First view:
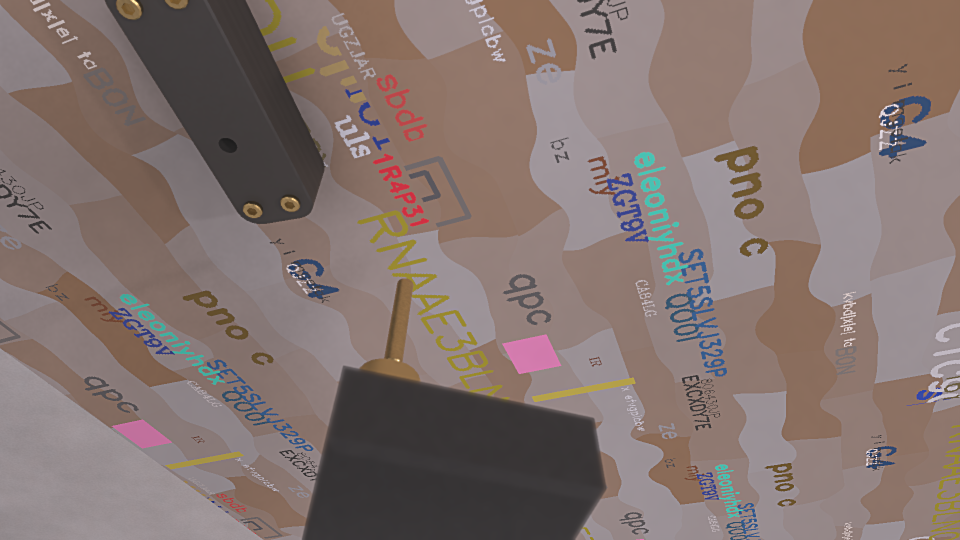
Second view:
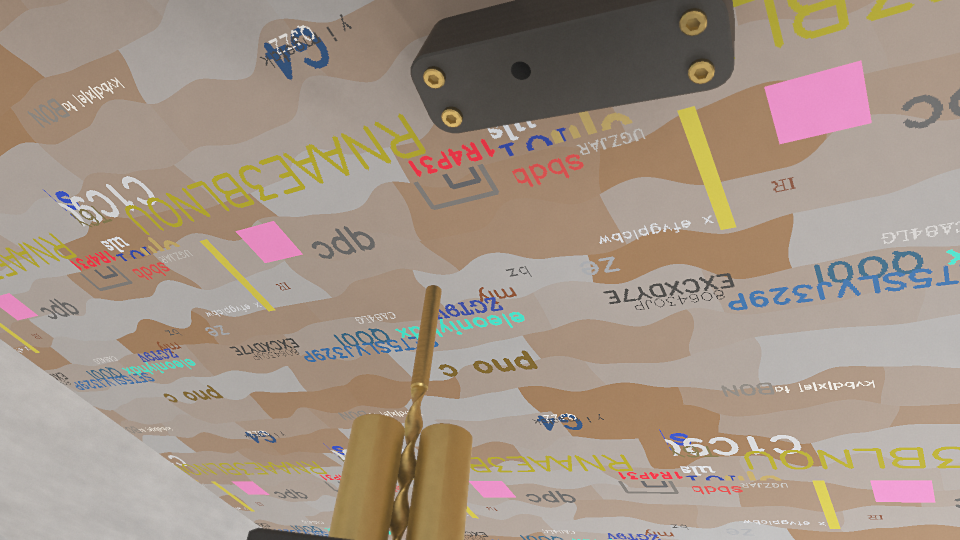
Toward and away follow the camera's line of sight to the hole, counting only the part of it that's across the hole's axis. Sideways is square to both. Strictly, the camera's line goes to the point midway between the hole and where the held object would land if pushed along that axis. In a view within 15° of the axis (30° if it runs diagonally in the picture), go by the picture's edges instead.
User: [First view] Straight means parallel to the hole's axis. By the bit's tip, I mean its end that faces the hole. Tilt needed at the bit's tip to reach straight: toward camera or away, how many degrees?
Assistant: Toward, 10.0°
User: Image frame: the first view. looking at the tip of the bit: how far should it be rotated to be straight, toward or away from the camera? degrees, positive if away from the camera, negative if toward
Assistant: -10.0°
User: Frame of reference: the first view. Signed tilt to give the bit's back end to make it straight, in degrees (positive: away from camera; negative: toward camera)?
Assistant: +10.0°
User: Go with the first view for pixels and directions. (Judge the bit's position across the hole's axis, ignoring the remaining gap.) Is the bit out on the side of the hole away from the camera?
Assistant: Yes
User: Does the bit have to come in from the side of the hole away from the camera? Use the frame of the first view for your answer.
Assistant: Yes
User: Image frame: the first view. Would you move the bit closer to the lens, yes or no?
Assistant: Yes
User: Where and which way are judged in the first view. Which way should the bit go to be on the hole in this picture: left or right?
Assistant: left
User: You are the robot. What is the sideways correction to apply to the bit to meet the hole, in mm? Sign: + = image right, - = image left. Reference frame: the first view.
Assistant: -43.1 mm
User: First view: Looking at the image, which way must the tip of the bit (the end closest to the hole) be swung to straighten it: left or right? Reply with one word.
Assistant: left
